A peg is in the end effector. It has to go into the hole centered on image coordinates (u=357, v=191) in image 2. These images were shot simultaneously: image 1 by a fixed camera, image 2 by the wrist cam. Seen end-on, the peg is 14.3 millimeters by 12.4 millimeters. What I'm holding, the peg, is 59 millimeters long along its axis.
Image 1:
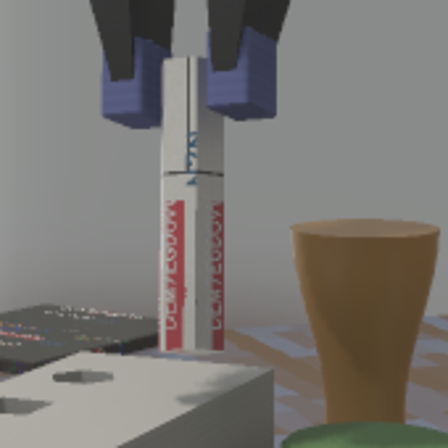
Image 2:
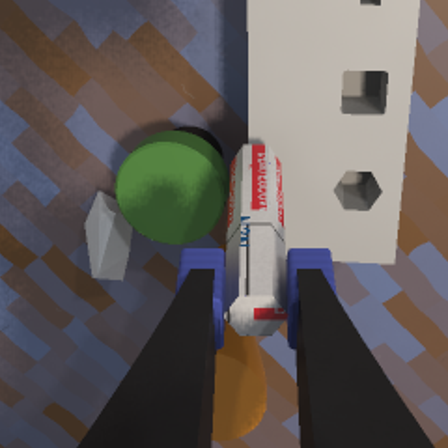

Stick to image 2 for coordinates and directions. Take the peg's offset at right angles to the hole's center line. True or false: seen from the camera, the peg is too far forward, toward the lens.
True

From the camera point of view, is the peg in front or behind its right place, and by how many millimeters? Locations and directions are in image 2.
In front, 10.4 mm

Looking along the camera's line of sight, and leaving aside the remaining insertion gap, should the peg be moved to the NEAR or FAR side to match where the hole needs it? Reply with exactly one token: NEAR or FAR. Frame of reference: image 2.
FAR

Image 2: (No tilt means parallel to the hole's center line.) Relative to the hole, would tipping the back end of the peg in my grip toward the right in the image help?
No

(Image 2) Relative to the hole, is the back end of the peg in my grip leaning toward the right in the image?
Yes

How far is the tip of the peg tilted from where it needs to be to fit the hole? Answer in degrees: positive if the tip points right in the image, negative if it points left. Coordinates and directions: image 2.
-6°

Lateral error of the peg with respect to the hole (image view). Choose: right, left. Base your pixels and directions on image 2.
Left

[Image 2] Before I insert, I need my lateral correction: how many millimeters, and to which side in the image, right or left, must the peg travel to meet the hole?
30.6 mm, right

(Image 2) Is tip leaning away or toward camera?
toward
